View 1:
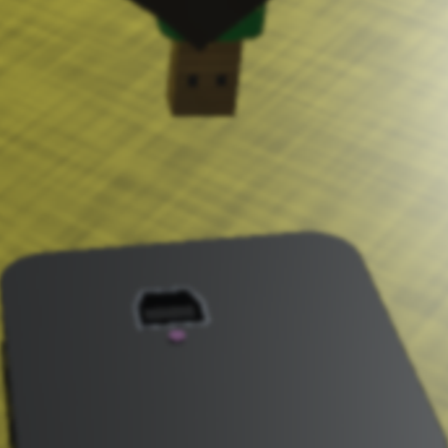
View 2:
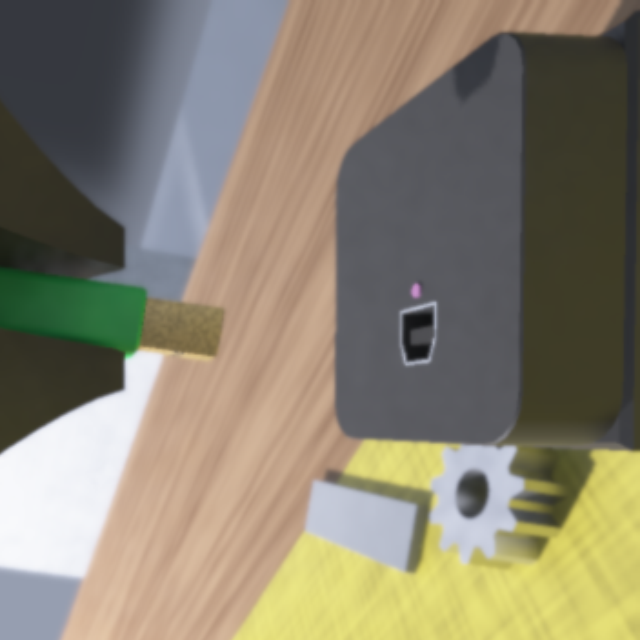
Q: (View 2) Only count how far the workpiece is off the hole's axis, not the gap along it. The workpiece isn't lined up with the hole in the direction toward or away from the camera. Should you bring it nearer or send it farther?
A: Nearer
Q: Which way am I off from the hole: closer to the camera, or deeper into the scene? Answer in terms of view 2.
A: Deeper into the scene.
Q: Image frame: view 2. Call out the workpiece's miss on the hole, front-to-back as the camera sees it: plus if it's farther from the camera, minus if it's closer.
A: +5 mm
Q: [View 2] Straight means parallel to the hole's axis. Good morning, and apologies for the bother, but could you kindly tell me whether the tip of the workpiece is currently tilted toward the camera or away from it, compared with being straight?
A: Toward
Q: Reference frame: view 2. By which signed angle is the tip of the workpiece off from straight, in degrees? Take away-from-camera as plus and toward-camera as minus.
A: -7°
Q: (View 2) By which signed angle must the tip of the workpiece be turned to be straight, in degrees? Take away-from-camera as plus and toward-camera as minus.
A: +7°
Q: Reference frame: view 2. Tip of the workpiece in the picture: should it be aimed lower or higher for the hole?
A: higher
